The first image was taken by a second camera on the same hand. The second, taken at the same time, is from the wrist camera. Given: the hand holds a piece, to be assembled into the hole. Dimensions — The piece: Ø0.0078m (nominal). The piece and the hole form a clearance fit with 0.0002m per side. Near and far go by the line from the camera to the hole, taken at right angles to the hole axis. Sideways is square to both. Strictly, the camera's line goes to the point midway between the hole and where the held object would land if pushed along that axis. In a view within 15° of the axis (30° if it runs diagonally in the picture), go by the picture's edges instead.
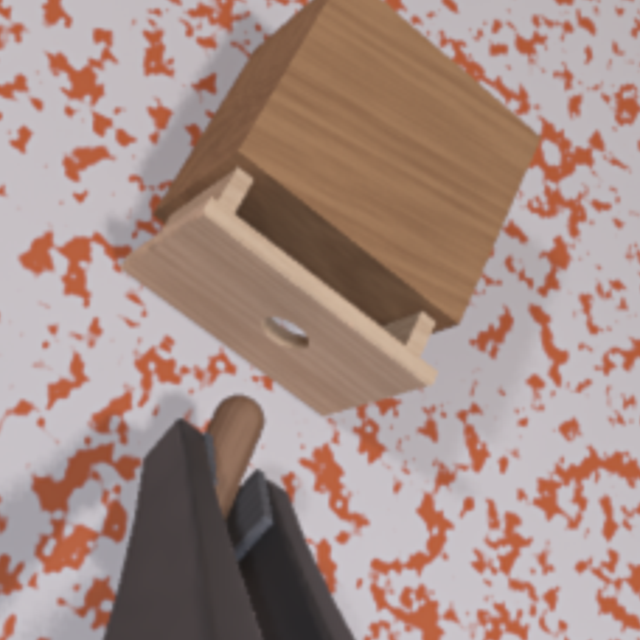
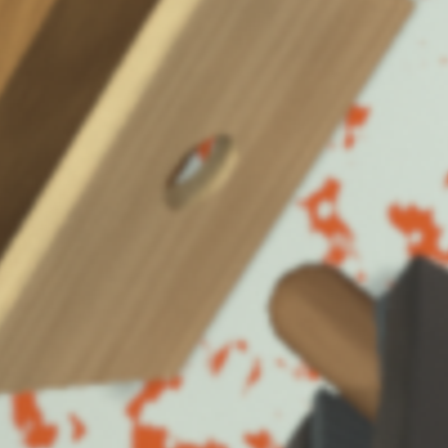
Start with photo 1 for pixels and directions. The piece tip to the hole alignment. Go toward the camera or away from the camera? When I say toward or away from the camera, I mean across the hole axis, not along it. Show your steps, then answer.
Photo 1: tip at (248, 398), hole at (284, 333)
Photo 2: tip at (283, 282), hole at (200, 172)
Let g be the gap along the axis, d the offset away from photo 1's camera, and s the offset to the right in photo 1
s ≈ -0.4 mm
In photo 1 it looks 11.2 mm out along the axis: 0.89 g + 0.45 d = 11.2
In photo 2 it looks 1.7 mm across the axis (down is positive): -0.7 d - 0.71 s = 1.7
Solving: g = 13.6 mm, d = -2.0 mm
Answer: Away

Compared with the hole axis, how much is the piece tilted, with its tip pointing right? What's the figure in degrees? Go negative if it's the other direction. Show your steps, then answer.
Tip at (248, 398)
10 mm back along its center line: (223, 457)
If it were straight, that would be at (219, 454)
The difference has a component of 4.8 px right
At about 6.84 px/mm, that's 4.8 / 6.84 = 0.7 mm
Its rear end leans asin(0.7 / 10) = 4° that way, so its tip points left
Answer: -4

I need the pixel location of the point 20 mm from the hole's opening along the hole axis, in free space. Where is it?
(229, 439)

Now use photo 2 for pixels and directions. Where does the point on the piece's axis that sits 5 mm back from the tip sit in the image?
(324, 317)

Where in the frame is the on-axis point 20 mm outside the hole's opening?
(352, 321)

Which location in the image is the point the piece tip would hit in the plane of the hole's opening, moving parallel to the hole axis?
(182, 182)

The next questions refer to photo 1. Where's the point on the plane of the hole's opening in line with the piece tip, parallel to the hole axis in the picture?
(285, 327)
